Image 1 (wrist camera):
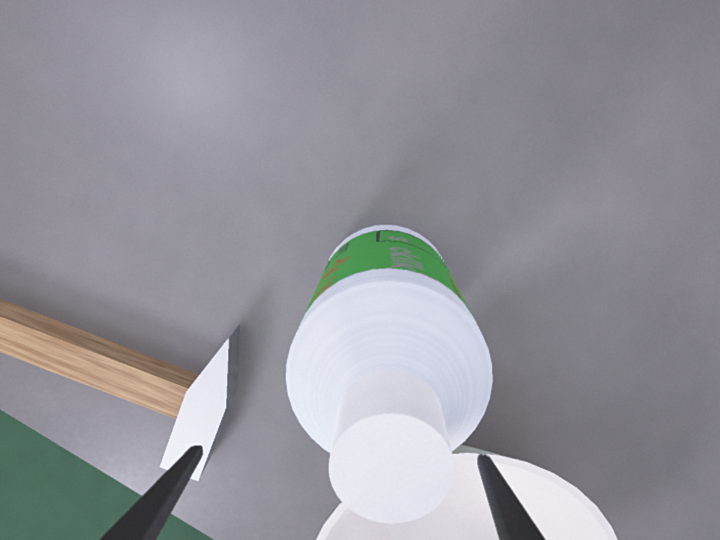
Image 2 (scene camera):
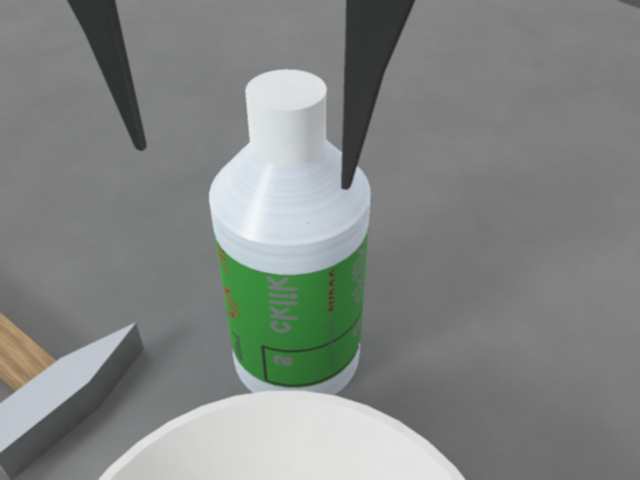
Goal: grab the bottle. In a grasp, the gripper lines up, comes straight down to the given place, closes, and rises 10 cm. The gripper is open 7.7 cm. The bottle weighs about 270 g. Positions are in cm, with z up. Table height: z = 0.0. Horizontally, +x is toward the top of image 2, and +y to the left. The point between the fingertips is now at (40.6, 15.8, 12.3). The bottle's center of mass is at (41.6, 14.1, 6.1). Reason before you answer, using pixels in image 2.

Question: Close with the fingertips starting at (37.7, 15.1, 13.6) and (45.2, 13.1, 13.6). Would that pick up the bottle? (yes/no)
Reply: Open fingertips: (250, 188) and (314, 74)
Their height above the table: 13.6 cm
Way in: clear.
The fingers overlap it by 1.4 cm from their tips.
Width at the pads: 2.7 cm
Once gripped, the pads press on it head-on.
Weight: about 270 g
Center of mass: (293, 267), 0.1 cm horizontally from the middle of where it's gripped
The pads can hold that.
Answer: yes
